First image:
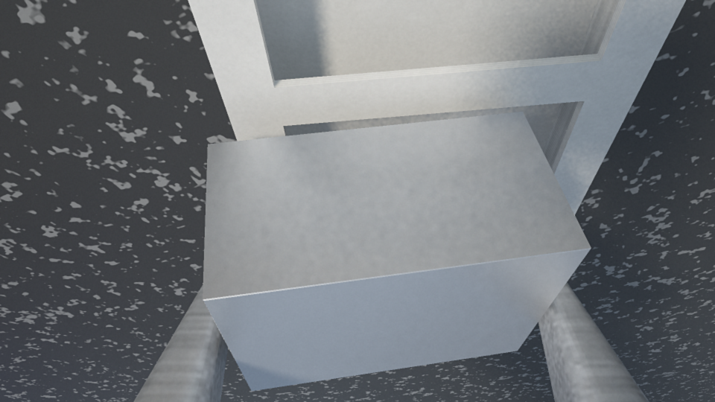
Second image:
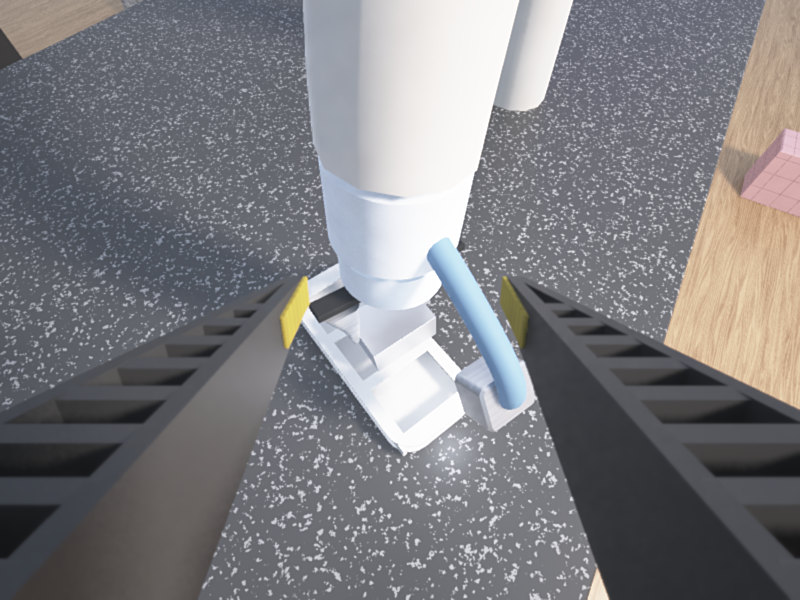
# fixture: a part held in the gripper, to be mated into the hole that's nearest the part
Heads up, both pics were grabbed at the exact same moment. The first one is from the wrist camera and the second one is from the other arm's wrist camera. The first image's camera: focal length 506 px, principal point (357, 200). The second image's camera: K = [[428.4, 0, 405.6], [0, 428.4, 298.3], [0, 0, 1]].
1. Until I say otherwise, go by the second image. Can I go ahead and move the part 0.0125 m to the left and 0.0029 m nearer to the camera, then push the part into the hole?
No. Tilt the part's rear end 4° to the right and 3° further from the camera, pivoting on its leading end. Twist it 3° anticlockwise, as seen from its rear end. Then make that move, and slide it straight in.
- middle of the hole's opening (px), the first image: (427, 183)
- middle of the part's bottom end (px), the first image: (367, 197)
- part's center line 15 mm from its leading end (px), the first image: (381, 269)
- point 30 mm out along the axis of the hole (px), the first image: (454, 328)
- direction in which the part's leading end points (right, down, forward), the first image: [-0.15, -0.79, 0.59]
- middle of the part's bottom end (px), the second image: (393, 333)
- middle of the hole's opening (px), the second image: (377, 341)
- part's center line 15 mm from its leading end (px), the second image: (391, 324)
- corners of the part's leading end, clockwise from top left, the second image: (351, 333), (407, 298), (436, 333), (378, 371)
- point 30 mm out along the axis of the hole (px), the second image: (374, 321)
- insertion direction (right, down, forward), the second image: [-0.01, 0.55, 0.84]
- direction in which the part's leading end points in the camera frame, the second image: [0.06, 0.50, 0.86]
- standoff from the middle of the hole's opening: 0.0056 m
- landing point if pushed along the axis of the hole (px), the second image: (393, 337)
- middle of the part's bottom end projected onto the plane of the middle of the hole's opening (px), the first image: (364, 174)

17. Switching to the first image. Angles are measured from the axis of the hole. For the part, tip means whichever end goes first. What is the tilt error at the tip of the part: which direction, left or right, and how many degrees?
Left, 5°

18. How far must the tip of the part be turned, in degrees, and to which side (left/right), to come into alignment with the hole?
5 degrees, right
